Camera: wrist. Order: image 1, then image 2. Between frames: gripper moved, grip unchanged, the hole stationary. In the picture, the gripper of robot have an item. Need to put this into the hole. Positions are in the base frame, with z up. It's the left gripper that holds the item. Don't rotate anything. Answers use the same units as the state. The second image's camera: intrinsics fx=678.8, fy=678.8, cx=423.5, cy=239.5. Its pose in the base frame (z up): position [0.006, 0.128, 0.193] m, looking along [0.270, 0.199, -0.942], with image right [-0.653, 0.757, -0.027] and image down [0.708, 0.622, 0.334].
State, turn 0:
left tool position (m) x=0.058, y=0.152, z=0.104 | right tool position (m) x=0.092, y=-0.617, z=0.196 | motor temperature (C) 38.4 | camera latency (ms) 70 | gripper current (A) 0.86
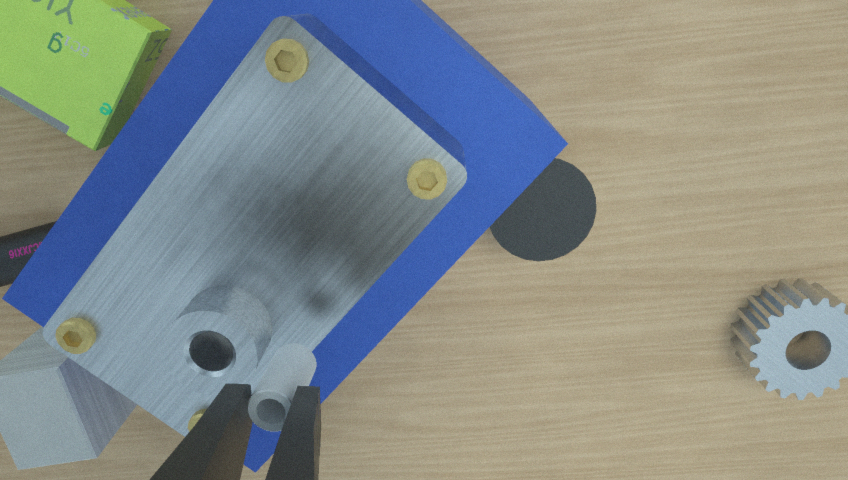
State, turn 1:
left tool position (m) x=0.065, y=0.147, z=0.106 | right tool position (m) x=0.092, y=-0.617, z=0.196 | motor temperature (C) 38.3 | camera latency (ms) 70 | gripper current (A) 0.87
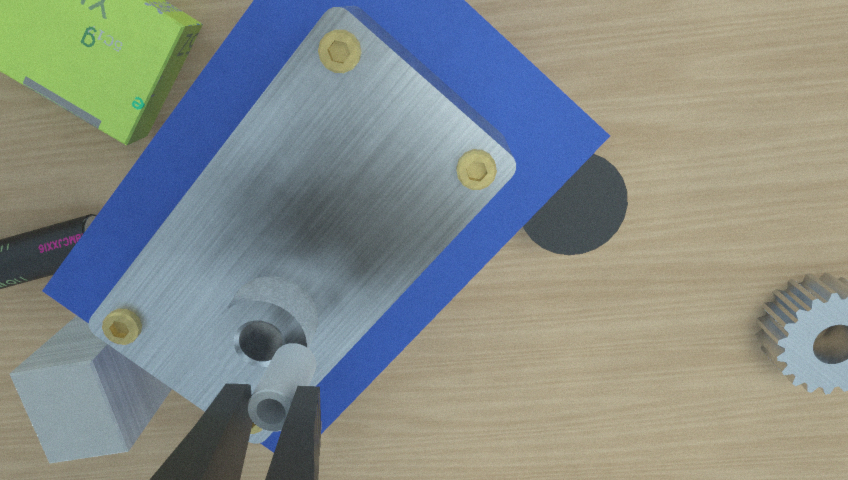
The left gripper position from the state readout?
x=0.065, y=0.147, z=0.106
